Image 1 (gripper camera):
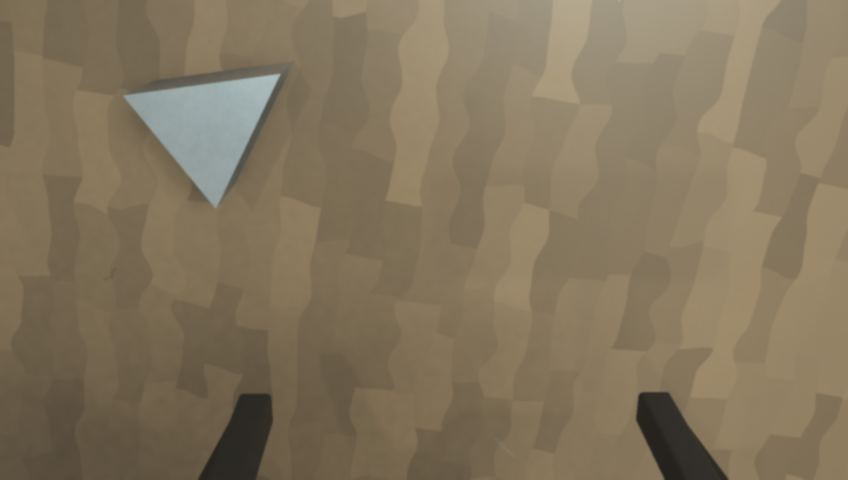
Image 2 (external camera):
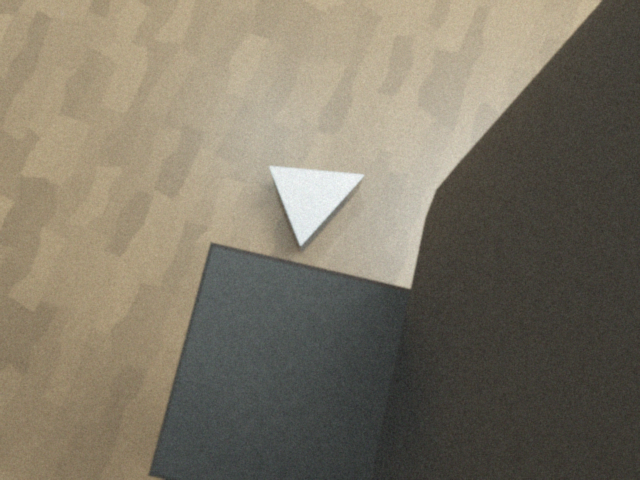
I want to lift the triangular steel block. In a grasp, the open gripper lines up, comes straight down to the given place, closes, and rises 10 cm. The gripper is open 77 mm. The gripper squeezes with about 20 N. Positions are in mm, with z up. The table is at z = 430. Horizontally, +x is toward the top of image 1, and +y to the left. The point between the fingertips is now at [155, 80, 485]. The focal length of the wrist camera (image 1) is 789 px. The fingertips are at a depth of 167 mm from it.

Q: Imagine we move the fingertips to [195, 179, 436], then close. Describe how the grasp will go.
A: A finger hits the triangular steel block on the way in.

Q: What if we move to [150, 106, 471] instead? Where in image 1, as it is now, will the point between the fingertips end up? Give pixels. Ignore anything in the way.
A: [340, 391]

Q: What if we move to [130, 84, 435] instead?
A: [431, 387]

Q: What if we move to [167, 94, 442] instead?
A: [392, 274]

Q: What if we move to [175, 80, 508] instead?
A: [463, 373]

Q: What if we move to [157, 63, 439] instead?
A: [510, 305]
